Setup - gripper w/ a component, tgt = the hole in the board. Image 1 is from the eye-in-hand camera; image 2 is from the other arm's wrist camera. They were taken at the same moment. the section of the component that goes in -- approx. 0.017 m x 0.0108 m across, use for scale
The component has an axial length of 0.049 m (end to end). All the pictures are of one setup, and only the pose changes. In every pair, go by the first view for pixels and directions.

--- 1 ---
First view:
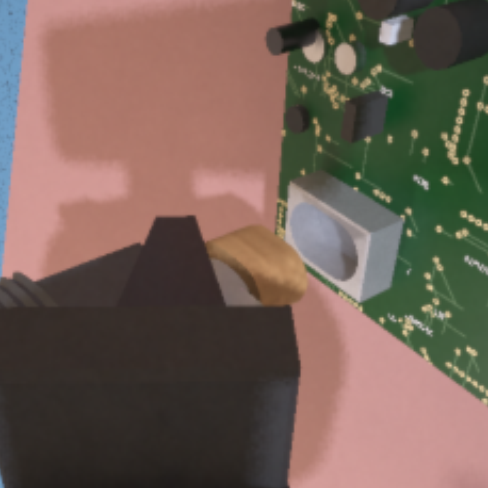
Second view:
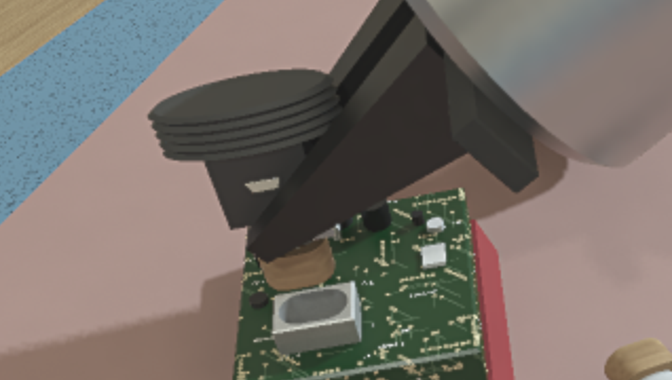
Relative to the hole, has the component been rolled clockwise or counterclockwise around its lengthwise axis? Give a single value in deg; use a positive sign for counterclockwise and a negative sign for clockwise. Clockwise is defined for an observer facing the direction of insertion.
0
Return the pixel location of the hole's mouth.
(322, 241)

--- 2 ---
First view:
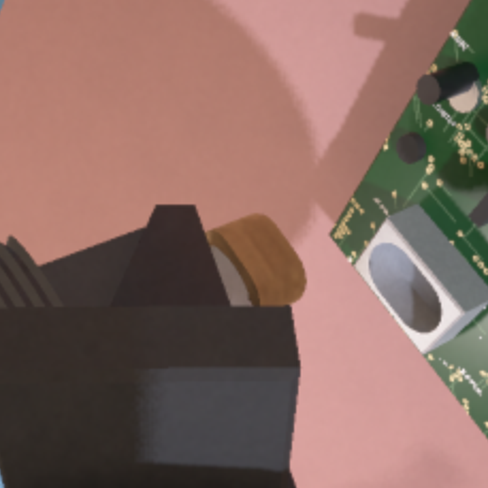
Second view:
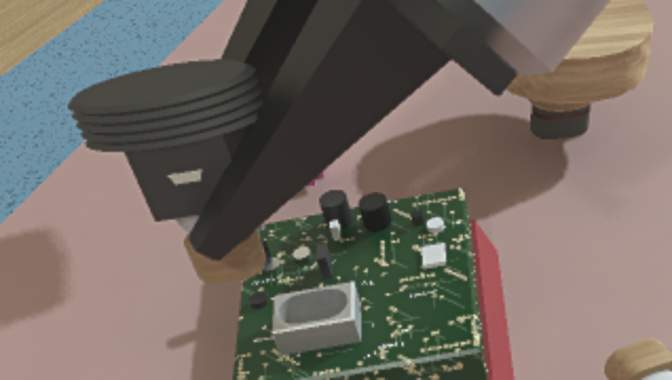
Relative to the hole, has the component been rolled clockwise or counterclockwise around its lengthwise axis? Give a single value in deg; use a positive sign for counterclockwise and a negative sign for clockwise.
-2
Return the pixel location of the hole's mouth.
(403, 288)

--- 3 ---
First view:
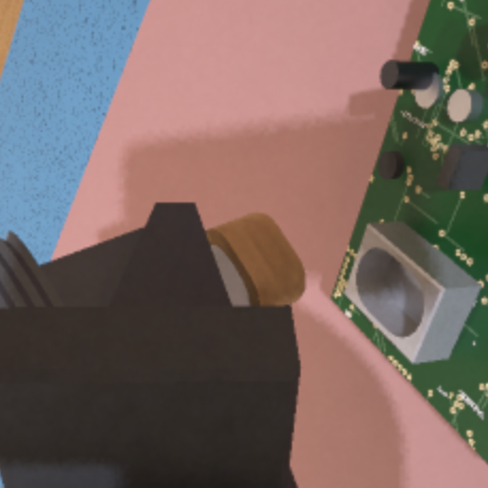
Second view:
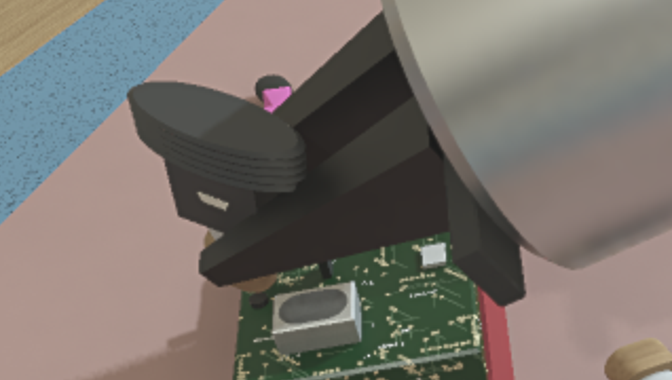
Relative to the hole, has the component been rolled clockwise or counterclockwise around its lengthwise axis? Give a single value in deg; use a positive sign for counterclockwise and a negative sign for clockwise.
-28
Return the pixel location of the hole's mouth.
(388, 291)
